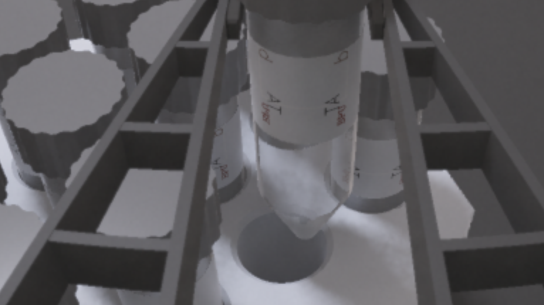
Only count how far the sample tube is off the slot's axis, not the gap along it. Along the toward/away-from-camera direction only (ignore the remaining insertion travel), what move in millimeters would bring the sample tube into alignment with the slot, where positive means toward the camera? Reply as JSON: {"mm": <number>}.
{"mm": 3.2}
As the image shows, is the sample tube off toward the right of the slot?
Yes
